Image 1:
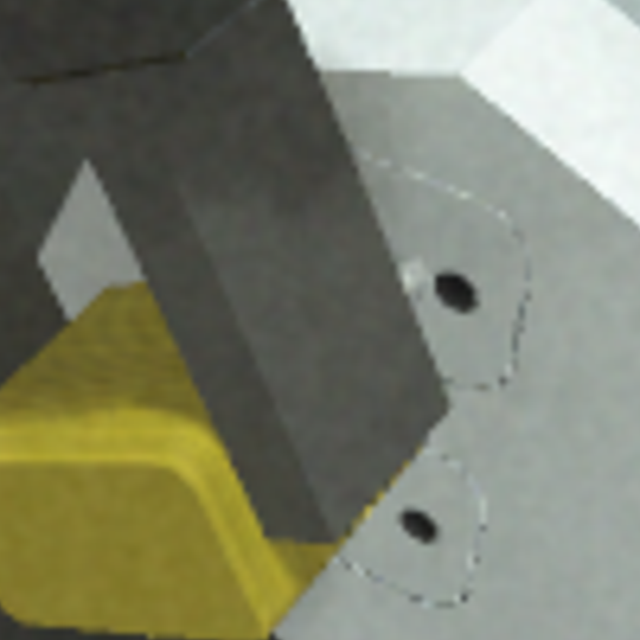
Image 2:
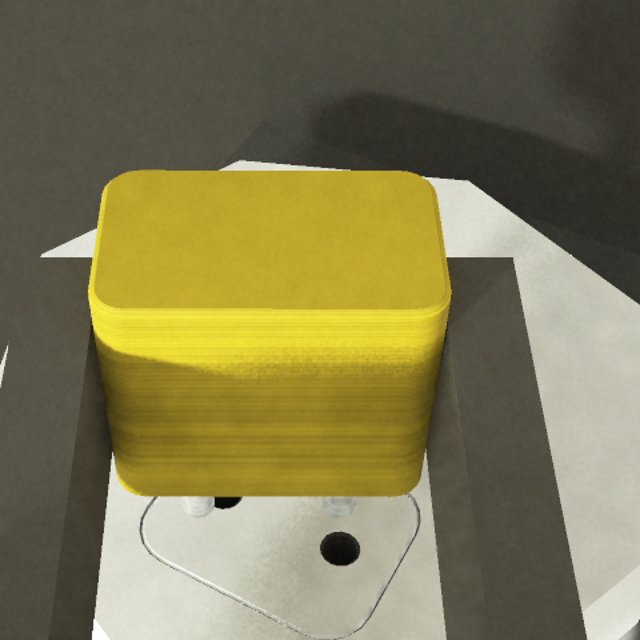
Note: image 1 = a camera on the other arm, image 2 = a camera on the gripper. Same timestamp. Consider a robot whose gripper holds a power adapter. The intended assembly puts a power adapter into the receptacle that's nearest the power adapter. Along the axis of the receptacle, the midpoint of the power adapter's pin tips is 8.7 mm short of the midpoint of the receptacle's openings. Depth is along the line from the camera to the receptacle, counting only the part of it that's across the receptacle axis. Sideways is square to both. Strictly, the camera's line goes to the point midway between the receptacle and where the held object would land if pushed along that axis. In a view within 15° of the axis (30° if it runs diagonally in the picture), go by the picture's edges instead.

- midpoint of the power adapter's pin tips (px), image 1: (346, 273)
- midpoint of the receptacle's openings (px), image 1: (382, 259)
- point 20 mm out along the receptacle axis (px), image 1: (292, 357)
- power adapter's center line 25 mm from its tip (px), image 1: (226, 400)
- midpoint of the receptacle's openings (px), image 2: (280, 520)
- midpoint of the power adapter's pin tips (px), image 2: (268, 506)
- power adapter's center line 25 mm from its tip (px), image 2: (269, 389)
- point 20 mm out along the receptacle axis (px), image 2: (284, 433)
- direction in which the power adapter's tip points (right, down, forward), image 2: [0.00, 0.68, 0.73]
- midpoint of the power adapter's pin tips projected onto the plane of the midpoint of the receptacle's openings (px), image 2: (267, 542)
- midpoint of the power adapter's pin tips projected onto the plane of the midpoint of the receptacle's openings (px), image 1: (384, 232)

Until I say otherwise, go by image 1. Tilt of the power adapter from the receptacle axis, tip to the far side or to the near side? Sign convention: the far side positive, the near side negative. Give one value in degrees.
1

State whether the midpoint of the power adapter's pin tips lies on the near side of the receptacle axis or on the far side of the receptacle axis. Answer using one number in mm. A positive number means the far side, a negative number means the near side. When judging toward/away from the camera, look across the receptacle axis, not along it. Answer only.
-3.6

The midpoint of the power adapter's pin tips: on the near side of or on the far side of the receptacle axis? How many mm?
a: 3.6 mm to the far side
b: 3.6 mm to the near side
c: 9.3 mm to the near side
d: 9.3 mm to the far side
b

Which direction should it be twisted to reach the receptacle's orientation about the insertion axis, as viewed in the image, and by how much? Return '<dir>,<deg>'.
clockwise,29
